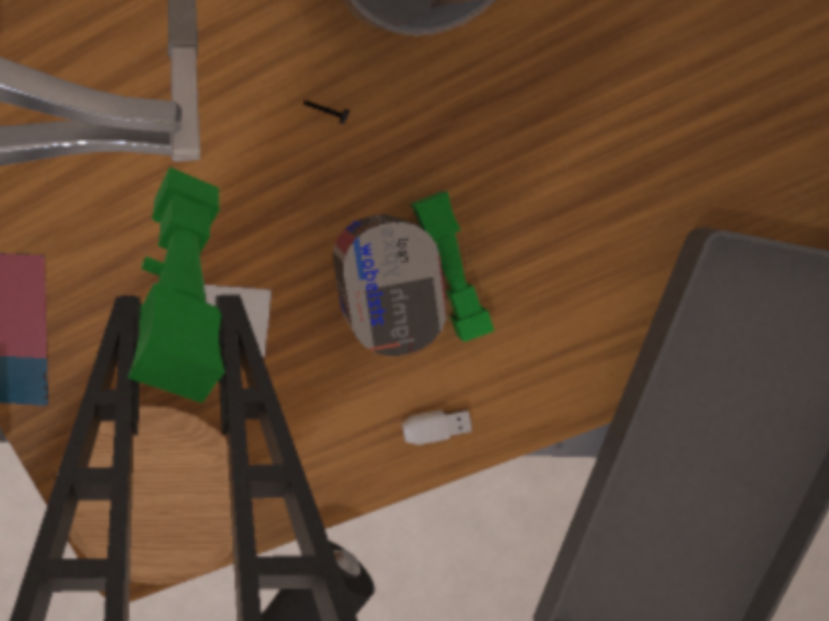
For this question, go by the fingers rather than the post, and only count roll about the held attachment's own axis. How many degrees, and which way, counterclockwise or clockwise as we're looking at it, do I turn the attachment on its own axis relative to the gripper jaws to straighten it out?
25 degrees counterclockwise

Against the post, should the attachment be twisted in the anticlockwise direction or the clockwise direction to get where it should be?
anticlockwise

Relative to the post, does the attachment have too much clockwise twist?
Yes.

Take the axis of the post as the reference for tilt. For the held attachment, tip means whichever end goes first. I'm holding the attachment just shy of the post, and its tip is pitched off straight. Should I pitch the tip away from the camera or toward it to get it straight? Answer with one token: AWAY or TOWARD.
TOWARD

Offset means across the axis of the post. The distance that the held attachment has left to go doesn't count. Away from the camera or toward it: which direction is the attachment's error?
Toward the camera.

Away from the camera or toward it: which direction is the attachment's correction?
Away from the camera.

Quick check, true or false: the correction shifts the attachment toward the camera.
False

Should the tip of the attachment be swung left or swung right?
It should be swung left.

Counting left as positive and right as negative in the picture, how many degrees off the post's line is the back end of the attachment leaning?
2°

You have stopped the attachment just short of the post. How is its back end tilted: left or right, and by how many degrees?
Left, 2°
